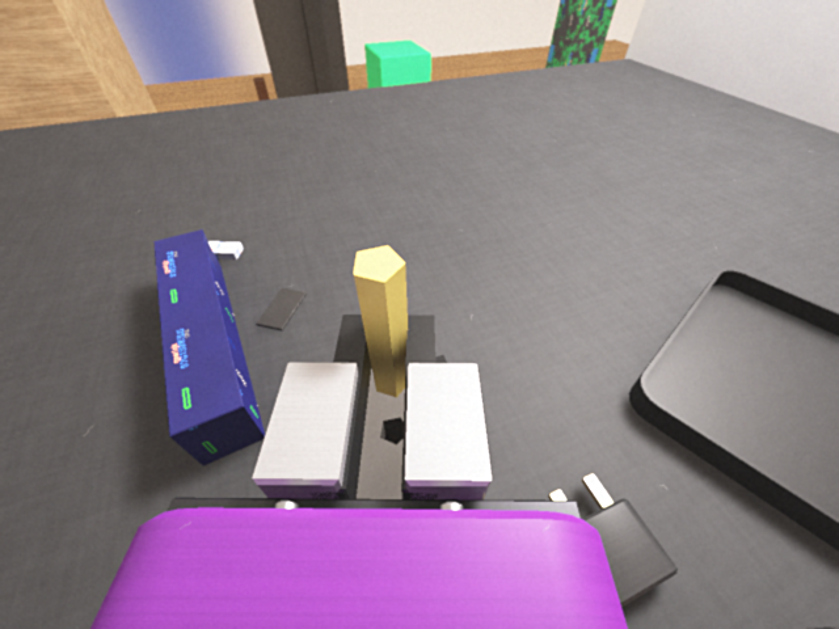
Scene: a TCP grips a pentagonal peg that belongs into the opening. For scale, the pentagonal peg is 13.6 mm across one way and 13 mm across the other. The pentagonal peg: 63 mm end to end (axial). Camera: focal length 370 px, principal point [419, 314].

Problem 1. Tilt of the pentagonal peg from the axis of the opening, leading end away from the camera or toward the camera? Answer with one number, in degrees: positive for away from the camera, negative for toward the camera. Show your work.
If it were straight, the pentagonal peg would be seen about 32° from end-on
It's seen about 29° from end-on
Its top leans 32 - 29 = 3° toward the camera, so its leading end points away from the camera
Answer: +3
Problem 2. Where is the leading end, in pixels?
[391, 381]
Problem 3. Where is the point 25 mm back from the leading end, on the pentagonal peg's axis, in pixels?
[387, 345]
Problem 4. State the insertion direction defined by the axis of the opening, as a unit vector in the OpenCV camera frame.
[-0.01, 0.68, 0.74]
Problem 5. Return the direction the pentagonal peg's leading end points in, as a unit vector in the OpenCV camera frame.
[0.00, 0.63, 0.77]
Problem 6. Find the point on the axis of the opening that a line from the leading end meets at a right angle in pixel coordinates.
[389, 382]
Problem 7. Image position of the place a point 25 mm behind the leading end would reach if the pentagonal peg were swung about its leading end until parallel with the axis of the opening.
[388, 342]
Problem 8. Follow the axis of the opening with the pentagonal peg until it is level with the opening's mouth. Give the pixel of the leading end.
[396, 429]
